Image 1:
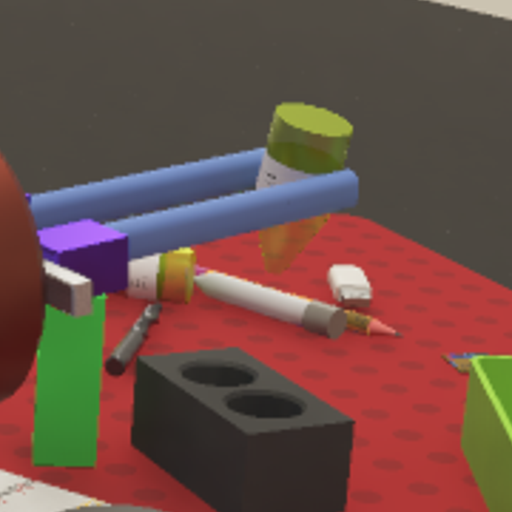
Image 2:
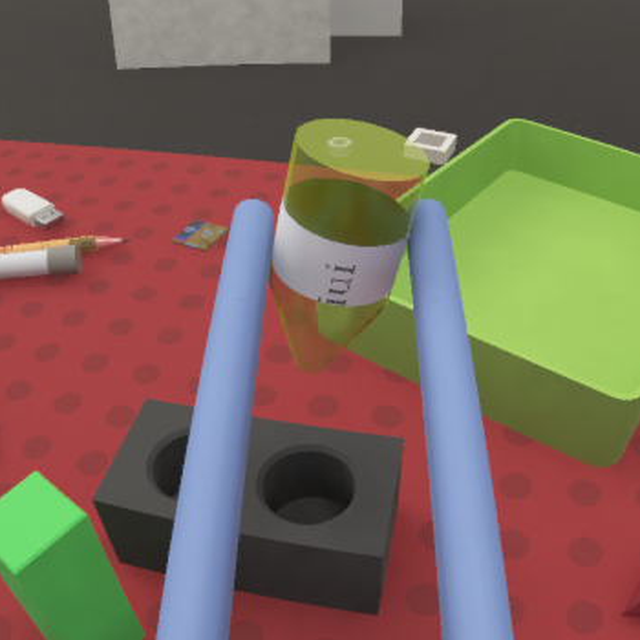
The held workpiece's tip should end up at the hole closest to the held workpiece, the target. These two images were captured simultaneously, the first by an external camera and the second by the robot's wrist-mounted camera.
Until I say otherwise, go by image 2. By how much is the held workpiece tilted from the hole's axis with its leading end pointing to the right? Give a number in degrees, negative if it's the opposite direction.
-12
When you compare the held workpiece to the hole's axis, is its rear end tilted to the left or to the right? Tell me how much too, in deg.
12° right
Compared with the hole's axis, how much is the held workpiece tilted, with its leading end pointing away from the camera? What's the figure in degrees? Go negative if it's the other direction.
0
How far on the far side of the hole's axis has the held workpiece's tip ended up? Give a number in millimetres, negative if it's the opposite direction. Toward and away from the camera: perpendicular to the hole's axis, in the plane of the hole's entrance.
-3.3
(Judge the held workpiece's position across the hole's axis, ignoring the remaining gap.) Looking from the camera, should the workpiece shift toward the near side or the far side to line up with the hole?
Far side
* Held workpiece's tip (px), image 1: (273, 269)
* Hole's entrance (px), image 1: (265, 403)
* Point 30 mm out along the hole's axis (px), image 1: (273, 314)
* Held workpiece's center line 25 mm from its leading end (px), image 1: (293, 197)
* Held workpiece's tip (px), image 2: (309, 364)
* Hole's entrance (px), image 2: (308, 483)
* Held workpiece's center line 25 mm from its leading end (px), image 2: (333, 268)
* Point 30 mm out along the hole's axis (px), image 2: (303, 403)
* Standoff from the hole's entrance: 45.4 mm
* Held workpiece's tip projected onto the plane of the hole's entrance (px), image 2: (315, 493)
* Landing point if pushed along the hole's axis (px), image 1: (261, 407)
